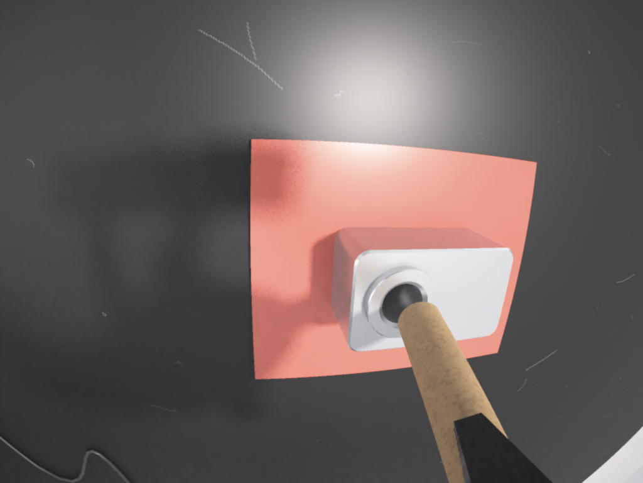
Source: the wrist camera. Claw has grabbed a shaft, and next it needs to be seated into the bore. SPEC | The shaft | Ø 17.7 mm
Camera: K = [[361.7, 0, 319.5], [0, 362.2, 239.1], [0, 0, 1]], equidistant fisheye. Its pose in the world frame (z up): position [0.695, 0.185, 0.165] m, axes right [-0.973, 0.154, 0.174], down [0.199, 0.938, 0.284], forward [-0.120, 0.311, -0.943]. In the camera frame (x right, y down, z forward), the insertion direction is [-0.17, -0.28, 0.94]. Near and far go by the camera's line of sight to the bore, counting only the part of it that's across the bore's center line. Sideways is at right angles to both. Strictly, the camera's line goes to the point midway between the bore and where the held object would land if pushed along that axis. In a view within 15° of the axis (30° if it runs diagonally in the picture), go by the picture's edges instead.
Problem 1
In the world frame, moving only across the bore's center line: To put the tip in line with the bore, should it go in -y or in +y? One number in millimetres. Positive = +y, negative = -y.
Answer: -4.4
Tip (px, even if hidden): [418, 319]
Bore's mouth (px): [404, 305]
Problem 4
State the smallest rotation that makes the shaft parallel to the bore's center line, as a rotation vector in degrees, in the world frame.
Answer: [1, -10, 0]
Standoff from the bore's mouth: 6.3 mm
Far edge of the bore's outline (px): [415, 318]
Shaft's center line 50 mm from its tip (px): [457, 407]
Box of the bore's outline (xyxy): [383, 285, 424, 325]
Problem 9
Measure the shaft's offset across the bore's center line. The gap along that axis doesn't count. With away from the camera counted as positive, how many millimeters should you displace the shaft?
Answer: -5.7 mm
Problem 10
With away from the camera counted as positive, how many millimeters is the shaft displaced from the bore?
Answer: 5.7 mm
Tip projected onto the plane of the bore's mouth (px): [412, 312]
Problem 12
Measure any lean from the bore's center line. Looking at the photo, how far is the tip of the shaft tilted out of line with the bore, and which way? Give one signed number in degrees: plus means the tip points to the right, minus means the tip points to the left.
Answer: 9°
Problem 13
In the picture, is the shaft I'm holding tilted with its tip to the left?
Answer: No
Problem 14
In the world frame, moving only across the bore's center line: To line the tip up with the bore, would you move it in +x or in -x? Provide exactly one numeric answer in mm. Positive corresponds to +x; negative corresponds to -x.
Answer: 3.7
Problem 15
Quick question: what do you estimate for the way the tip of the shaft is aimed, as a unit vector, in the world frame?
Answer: [-0.18, -0.01, -0.98]
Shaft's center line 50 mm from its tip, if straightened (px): [484, 397]
